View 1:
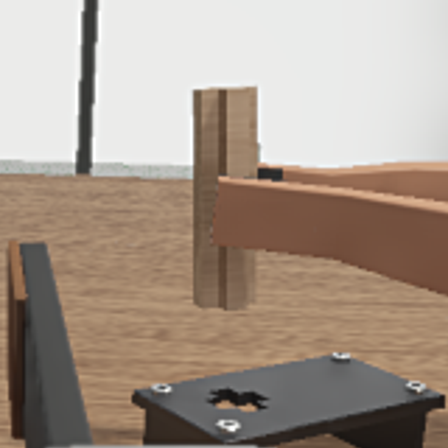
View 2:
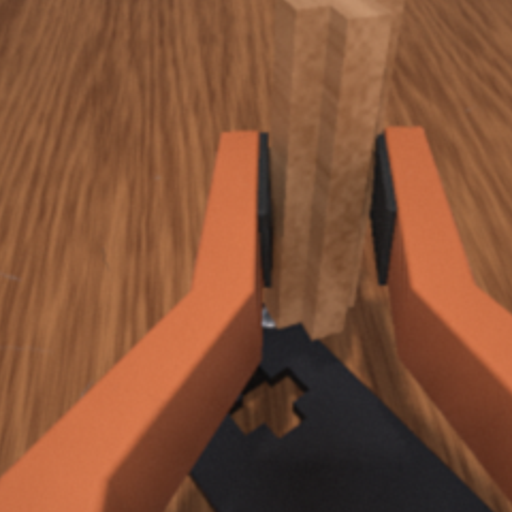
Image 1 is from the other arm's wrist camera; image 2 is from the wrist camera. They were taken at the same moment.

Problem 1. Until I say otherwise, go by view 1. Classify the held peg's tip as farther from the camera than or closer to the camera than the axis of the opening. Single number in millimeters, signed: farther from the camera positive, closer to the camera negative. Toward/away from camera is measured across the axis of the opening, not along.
8
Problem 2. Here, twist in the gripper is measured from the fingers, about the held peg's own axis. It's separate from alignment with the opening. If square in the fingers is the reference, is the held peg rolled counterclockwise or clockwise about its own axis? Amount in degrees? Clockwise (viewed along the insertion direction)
23.8 deg counterclockwise
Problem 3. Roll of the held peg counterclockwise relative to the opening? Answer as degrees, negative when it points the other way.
-14.8
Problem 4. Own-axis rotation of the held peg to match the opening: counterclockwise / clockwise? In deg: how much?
14.8 deg counterclockwise
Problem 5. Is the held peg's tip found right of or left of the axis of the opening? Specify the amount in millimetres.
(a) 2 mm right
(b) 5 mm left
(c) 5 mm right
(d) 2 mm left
b
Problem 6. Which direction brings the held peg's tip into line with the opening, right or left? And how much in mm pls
5 mm right
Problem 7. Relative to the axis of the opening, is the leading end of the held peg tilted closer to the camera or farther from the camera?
Closer
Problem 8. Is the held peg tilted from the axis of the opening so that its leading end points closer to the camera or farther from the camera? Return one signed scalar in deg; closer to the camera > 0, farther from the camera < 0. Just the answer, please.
2.4
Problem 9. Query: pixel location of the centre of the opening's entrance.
(237, 399)
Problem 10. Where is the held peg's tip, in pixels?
(224, 304)
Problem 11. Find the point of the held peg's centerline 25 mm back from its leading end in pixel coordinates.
(224, 211)
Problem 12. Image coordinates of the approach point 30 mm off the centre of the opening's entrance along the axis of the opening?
(246, 291)
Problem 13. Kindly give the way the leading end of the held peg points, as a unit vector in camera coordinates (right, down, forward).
[0.05, 0.97, 0.23]
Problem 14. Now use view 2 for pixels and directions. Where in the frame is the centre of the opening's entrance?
(267, 399)
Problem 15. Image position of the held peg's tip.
(309, 305)
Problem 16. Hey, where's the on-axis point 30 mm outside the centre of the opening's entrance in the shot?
(264, 306)
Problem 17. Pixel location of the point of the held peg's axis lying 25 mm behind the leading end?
(320, 196)
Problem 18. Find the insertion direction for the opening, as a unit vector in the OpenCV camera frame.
[0.01, 0.71, 0.71]
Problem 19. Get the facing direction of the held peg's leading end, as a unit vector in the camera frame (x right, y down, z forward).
[-0.04, 0.76, 0.65]
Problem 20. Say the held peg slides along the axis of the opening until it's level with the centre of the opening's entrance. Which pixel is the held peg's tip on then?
(306, 378)
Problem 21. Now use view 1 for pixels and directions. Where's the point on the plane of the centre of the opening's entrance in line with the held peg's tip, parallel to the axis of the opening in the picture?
(217, 388)
